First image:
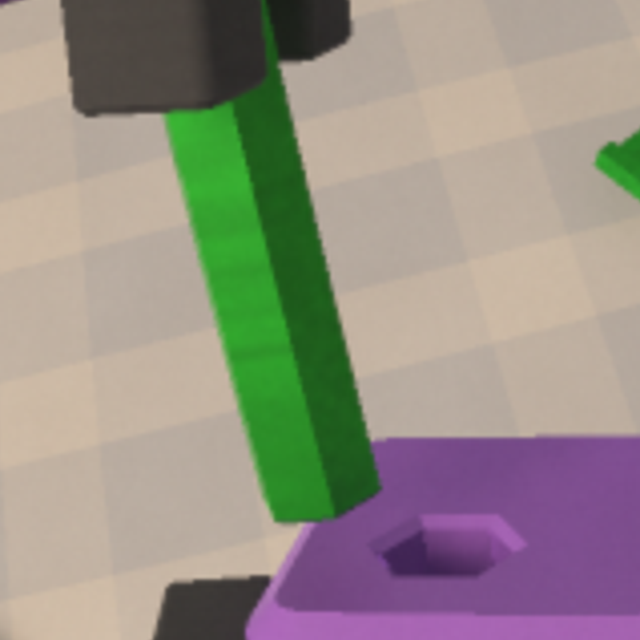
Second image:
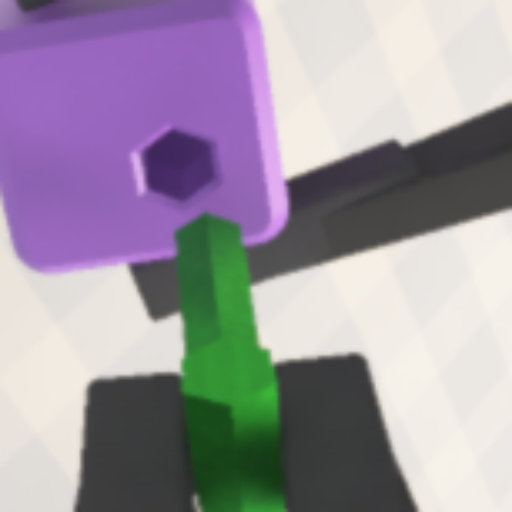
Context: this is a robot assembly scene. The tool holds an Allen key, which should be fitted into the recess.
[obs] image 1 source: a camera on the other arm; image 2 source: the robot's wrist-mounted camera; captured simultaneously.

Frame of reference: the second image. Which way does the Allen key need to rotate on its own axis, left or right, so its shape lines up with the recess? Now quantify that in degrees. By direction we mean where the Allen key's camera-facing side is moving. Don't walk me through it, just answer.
left, 3.6 degrees

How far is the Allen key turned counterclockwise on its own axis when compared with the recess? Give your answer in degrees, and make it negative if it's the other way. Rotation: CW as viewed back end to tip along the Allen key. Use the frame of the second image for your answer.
-3.6

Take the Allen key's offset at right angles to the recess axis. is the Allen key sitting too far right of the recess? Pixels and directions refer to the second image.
yes

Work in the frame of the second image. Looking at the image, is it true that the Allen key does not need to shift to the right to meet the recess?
Yes

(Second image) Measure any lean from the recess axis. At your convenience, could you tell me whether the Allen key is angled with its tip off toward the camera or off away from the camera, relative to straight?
Toward

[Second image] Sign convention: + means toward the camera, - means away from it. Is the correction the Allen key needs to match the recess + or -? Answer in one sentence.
The correction is +.

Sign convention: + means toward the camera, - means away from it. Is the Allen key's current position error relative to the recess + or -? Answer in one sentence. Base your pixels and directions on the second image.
The error is -.
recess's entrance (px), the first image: (446, 544)
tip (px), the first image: (323, 501)
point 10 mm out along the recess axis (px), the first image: (432, 390)
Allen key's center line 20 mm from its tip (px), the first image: (241, 178)
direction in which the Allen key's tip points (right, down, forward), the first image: [0.21, 0.95, 0.25]
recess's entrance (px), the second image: (177, 168)
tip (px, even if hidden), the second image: (208, 240)
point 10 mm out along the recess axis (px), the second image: (179, 209)
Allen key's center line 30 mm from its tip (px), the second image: (233, 442)
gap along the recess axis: 3.8 mm
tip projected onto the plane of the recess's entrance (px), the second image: (206, 224)
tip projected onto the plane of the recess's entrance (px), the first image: (330, 557)

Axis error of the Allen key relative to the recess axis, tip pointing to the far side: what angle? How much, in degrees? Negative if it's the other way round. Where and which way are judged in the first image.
-1.5
